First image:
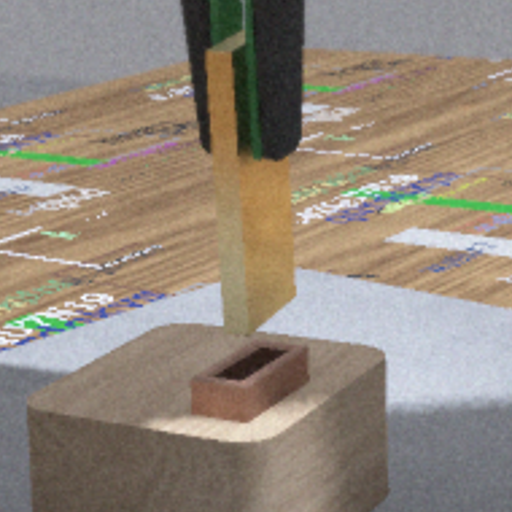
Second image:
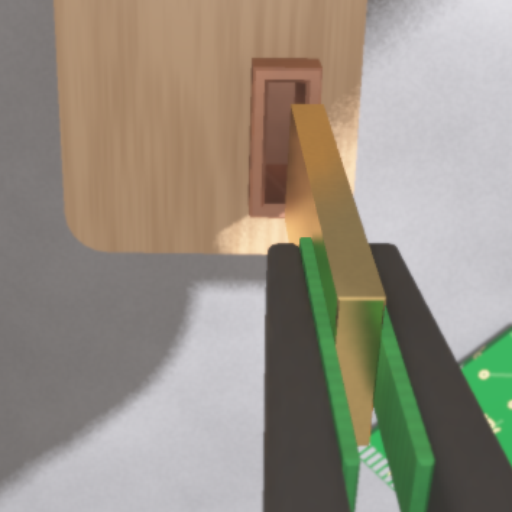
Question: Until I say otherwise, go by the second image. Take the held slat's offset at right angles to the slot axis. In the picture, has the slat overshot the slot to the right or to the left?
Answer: It has overshot to the right.

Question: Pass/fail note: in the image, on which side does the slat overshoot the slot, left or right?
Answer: Right

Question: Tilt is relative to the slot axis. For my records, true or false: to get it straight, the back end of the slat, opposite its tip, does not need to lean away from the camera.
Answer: True
